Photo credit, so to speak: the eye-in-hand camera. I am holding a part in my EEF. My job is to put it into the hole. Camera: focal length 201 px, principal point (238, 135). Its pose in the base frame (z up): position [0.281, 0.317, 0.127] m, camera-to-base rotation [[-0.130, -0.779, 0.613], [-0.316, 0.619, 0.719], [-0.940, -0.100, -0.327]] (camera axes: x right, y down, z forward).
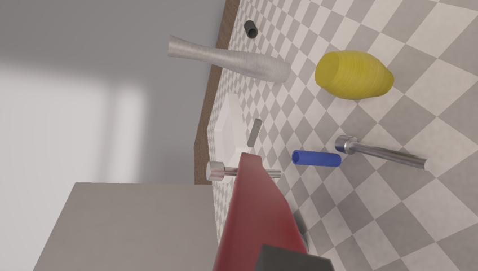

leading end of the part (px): (279, 173)
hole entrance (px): (295, 157)
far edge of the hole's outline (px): (292, 157)
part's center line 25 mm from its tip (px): (248, 172)
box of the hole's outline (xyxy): [292, 151, 299, 162]
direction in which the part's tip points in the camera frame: [0.94, 0.10, 0.33]
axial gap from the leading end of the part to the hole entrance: 7.9 mm
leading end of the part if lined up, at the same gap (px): (286, 156)
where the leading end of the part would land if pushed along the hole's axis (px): (288, 174)
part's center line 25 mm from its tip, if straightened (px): (248, 172)
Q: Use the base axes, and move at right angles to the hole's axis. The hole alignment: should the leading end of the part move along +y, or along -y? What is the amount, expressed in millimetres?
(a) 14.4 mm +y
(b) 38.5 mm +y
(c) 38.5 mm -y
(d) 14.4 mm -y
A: d
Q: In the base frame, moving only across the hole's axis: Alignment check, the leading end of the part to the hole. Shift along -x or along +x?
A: +x
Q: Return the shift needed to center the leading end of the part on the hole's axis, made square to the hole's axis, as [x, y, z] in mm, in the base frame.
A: [6.1, -14.4, 0.0]
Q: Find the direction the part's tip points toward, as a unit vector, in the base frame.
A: [0.00, 0.00, -1.00]
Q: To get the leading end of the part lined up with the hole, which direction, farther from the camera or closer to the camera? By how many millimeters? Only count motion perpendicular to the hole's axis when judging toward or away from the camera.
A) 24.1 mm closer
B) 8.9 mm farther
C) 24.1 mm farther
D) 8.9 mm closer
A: D
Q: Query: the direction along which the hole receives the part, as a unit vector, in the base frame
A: [0.00, 0.00, -1.00]
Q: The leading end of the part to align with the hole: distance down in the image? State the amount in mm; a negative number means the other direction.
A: -12.9
